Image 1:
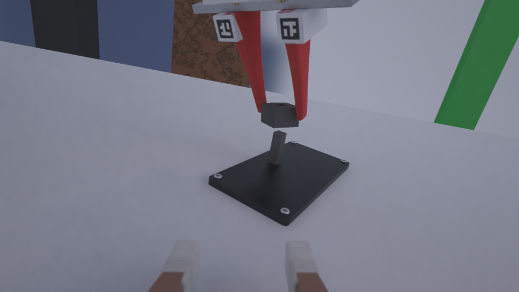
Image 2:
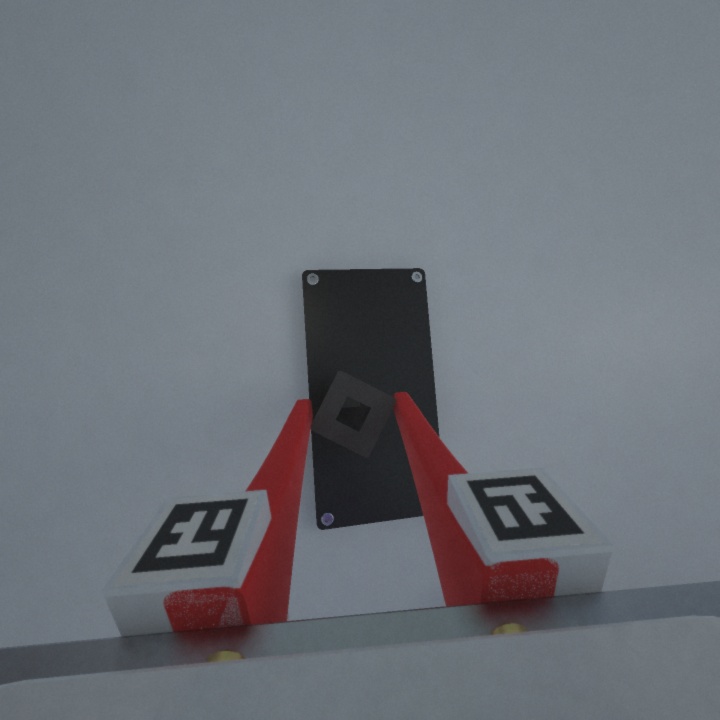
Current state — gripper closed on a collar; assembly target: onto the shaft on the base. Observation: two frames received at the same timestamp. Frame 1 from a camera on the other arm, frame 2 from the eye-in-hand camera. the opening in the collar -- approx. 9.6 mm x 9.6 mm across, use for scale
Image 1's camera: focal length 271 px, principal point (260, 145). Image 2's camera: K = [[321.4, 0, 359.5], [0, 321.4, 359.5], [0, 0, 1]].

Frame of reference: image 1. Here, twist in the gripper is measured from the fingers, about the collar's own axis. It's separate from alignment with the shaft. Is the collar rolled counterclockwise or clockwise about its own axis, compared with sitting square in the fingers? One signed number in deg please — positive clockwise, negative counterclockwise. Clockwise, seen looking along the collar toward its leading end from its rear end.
31

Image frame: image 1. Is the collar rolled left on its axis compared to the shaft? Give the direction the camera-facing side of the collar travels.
Yes

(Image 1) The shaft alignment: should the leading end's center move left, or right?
Right

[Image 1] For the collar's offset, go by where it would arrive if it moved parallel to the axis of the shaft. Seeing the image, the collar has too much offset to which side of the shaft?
The left

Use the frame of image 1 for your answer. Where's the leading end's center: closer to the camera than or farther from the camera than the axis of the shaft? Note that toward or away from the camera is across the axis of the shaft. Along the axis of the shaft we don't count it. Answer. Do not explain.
Closer

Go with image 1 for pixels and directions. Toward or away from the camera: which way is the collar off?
Toward the camera

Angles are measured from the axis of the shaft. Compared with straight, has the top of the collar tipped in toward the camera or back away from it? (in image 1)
It has tipped 3 degrees back away from the camera.

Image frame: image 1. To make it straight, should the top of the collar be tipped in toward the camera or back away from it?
It should be tipped 3 degrees in toward the camera.
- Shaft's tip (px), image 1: (280, 132)
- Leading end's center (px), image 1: (279, 124)
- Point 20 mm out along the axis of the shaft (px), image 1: (284, 109)
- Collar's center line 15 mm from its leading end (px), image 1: (280, 106)
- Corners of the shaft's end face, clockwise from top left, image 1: (273, 131), (278, 130), (286, 133), (282, 134)
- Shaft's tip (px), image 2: (350, 397)
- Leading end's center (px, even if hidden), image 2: (353, 410)
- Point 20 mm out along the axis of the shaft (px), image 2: (356, 399)
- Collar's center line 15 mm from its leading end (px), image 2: (353, 413)
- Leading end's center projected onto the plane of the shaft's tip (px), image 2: (350, 408)
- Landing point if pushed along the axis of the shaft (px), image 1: (277, 133)
